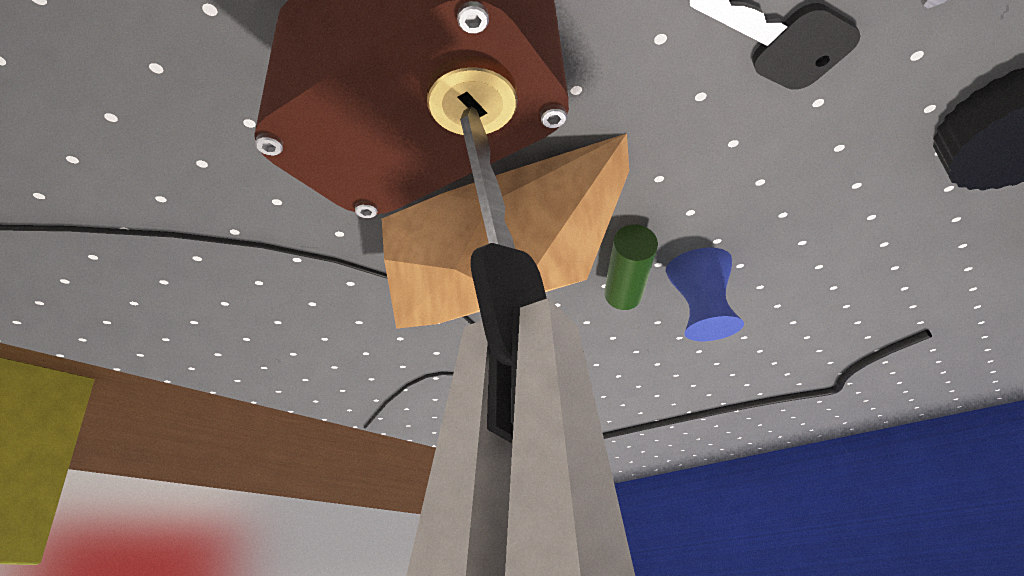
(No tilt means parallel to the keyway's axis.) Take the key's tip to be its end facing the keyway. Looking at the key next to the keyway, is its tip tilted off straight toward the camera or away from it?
Its tip is tilted off toward the camera.
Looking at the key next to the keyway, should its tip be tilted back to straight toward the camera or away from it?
Its tip should be tilted back away from the camera.
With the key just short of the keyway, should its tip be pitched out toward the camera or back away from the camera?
Back away from the camera
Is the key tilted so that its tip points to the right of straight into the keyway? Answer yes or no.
no
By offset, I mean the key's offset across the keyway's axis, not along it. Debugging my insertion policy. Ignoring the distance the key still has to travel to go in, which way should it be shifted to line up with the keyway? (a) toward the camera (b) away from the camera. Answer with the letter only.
a
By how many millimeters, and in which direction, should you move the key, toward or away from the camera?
1 mm toward the camera
